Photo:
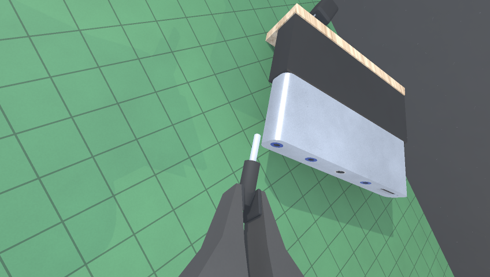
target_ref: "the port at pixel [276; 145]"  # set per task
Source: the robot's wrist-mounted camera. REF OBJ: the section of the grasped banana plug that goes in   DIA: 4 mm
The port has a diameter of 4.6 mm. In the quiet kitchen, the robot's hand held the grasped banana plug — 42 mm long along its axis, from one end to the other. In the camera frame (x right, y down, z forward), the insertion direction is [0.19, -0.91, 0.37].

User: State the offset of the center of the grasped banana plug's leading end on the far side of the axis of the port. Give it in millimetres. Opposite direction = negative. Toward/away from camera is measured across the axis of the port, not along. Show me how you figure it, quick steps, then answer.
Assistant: Tip at (257, 134), port at (276, 145)
Gap along the axis ≈ 5.2 mm
Pushed straight in, it lands at (259, 126)
Its miss has a component of 14.9 px towards the camera
Scale that way ≈ 0.59 px/mm
Offset = 14.9 / 0.59 = 25.3 mm
=> -25.3
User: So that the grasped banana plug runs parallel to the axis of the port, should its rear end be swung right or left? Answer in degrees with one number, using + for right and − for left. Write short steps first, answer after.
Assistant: Tip at (257, 134)
30 mm back along its center line: (248, 183)
If it were straight, that would be at (248, 183)
The difference has a component of 0.3 px left
At about 1.79 px/mm, that's 0.3 / 1.79 = 0.2 mm
Its rear end leans asin(0.2 / 30) = 0° that way
=> 0
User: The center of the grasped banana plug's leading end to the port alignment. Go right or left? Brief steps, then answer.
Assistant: Tip at (257, 134), port at (276, 145)
Gap along the axis ≈ 5.2 mm
Pushed straight in, it lands at (259, 126)
Its miss has a component of 20.2 px left
Scale that way ≈ 1.52 px/mm
Offset = 20.2 / 1.52 = 13.3 mm
=> Right
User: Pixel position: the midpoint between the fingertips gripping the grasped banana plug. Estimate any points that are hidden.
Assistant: (243, 191)
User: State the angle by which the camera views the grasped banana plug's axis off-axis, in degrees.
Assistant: 67
